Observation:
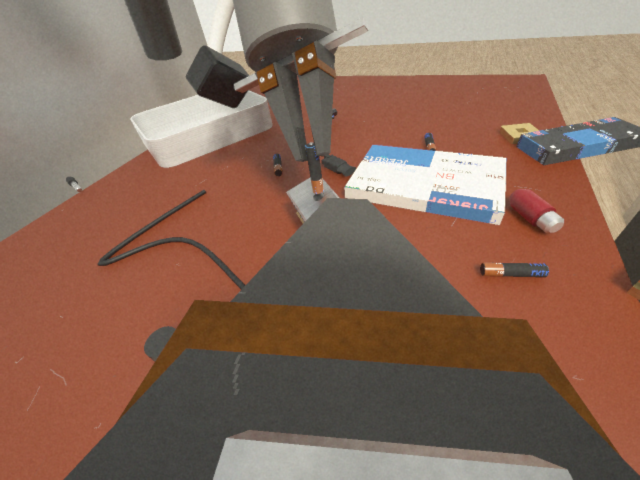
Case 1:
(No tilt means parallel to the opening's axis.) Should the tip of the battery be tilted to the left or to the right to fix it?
The tip should be tilted to the right.
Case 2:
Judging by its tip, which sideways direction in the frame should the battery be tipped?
Right
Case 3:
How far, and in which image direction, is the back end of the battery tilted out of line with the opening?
15° to the right
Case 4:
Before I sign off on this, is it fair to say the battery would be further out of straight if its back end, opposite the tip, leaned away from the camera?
Yes
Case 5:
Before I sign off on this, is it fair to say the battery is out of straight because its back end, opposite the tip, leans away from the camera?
Yes
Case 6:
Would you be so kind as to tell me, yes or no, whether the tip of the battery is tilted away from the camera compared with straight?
No
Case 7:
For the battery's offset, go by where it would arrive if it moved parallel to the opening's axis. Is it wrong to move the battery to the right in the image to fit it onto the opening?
Yes
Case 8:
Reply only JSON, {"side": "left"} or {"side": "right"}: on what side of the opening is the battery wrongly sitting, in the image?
{"side": "right"}
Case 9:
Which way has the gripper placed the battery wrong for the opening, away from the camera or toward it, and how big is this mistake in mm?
Away from the camera, 4.4 mm.
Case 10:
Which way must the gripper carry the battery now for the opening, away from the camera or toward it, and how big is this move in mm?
Toward the camera, 4.4 mm.
